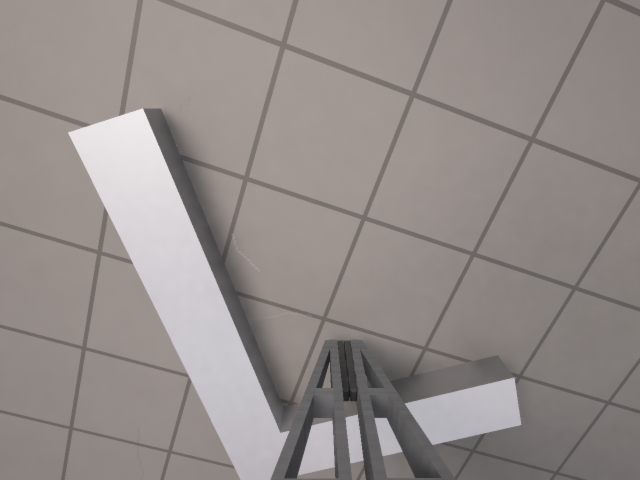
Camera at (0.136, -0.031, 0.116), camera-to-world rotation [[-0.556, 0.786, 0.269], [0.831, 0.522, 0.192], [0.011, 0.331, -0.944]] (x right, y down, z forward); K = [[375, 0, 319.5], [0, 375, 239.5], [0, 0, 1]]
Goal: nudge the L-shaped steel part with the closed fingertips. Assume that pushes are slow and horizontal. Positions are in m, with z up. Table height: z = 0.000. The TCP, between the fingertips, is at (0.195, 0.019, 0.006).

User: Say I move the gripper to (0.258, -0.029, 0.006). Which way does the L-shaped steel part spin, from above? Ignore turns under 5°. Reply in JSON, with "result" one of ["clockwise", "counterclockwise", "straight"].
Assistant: {"result": "straight"}
